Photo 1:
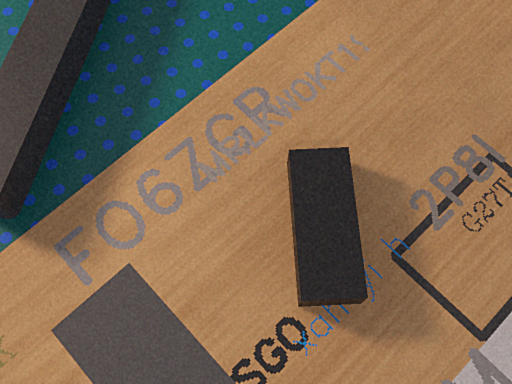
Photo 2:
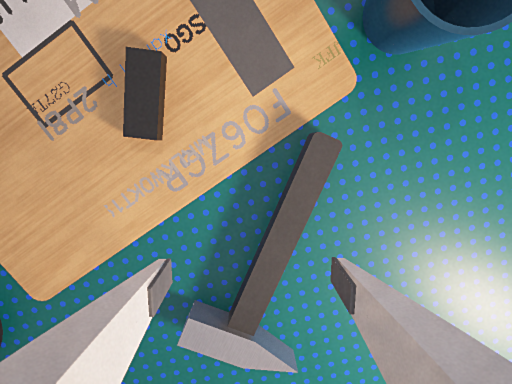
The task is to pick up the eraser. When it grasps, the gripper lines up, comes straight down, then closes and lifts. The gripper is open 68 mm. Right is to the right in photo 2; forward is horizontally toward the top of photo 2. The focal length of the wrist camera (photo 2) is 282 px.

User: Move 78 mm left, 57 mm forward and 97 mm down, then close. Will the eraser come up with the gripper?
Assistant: Yes.
